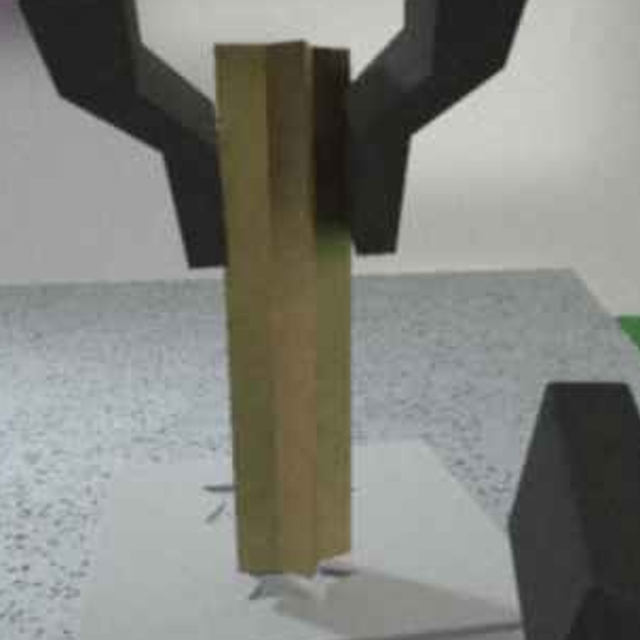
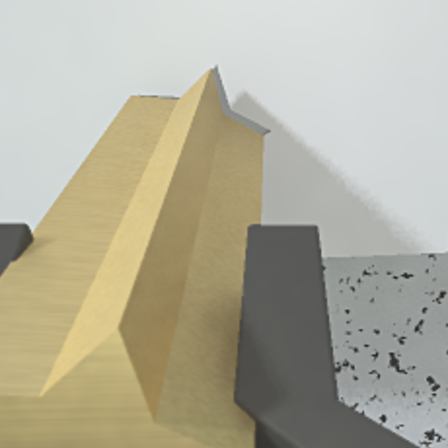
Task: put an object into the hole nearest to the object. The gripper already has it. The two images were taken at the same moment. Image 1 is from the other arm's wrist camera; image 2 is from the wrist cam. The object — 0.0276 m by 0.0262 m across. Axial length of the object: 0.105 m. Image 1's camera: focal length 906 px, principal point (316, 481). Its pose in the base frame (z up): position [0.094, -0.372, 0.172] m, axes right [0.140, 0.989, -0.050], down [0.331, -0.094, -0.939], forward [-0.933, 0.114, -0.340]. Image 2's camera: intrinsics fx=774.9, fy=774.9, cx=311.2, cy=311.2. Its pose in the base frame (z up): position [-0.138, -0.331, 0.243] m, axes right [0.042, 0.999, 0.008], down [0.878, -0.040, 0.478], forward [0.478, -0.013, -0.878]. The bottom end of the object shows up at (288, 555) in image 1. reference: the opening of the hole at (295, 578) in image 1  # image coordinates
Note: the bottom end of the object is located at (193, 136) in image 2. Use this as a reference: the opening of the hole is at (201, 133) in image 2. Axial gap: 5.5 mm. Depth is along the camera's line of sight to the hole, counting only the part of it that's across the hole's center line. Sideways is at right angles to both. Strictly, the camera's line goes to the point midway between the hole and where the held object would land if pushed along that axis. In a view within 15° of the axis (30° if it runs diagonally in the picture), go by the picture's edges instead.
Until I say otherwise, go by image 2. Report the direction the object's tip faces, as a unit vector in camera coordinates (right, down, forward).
[-0.05, -0.47, 0.88]
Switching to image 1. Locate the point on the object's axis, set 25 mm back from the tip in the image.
(285, 451)
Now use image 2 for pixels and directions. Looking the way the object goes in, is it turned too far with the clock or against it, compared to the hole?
With it
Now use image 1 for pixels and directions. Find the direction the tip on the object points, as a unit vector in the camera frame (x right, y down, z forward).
[0.01, 0.94, 0.33]
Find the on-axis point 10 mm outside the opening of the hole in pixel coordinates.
(292, 538)
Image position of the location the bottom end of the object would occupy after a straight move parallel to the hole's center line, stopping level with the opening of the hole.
(290, 577)
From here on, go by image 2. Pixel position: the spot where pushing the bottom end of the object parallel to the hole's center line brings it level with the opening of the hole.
(196, 129)
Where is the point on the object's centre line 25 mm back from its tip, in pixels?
(180, 175)
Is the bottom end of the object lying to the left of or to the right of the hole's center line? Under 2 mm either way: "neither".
neither
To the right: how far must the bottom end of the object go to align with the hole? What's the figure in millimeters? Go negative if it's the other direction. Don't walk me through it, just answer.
1
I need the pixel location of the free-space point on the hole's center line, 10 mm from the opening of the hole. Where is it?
(196, 147)
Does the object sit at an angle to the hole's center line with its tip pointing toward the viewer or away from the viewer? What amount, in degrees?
away, 1.5 deg
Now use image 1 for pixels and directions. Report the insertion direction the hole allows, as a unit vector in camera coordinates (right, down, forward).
[0.05, 0.94, 0.34]
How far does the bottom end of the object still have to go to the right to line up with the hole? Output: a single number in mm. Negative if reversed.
1
